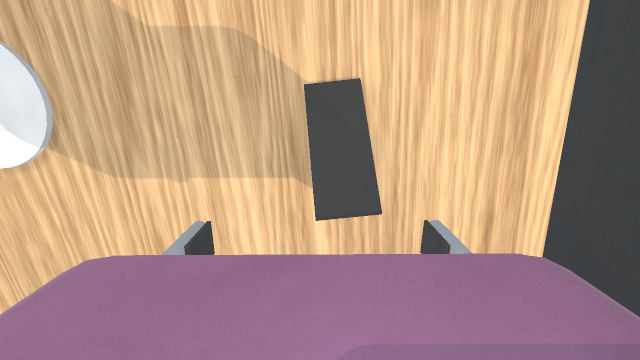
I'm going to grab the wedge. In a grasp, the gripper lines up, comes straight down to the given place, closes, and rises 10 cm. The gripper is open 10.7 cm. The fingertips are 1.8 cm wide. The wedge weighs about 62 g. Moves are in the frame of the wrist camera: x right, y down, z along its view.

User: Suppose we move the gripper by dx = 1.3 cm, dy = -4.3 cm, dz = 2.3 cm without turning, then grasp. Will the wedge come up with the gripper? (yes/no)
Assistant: yes

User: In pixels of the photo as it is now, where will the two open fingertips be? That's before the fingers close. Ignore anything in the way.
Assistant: [250, 157] and [428, 157]

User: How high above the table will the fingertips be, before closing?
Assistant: 2.3 cm

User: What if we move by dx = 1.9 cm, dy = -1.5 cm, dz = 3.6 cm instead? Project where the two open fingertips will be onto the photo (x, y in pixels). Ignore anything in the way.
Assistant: [265, 202] and [429, 201]

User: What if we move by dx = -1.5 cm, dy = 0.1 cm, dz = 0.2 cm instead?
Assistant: [185, 238] and [391, 237]

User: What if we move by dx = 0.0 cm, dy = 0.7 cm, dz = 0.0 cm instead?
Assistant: [213, 251] and [421, 250]
